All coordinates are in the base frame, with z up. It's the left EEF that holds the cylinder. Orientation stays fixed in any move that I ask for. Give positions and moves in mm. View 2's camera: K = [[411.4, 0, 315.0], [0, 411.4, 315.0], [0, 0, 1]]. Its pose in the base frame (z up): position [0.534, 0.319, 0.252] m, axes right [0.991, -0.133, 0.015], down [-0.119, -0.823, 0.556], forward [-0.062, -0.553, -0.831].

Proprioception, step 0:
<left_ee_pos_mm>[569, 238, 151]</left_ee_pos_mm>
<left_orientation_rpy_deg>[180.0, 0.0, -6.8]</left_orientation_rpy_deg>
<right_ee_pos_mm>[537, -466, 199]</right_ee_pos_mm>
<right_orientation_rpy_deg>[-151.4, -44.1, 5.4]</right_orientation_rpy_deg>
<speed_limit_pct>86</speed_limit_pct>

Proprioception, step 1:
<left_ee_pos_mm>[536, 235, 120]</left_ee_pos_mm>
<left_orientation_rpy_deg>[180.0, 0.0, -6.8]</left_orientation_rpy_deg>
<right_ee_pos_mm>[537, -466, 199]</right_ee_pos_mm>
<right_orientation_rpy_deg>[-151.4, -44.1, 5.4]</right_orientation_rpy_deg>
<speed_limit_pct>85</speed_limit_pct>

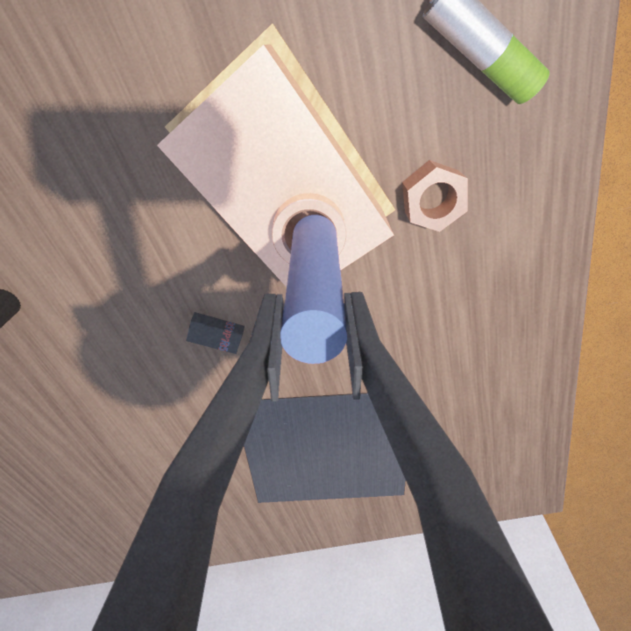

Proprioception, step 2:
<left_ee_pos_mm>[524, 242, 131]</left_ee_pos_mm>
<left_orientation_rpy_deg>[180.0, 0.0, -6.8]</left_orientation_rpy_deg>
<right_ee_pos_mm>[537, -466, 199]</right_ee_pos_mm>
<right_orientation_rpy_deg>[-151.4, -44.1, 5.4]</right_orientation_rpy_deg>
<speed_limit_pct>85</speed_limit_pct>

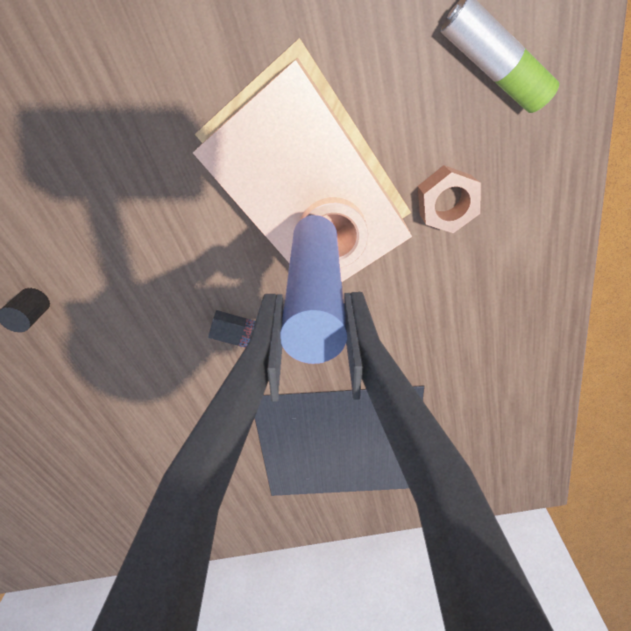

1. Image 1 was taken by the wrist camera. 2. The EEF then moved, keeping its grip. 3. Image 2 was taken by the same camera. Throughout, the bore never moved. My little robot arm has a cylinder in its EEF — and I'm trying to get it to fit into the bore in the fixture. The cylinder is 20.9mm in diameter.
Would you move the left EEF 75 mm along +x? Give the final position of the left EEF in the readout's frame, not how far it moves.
[599, 242, 131]
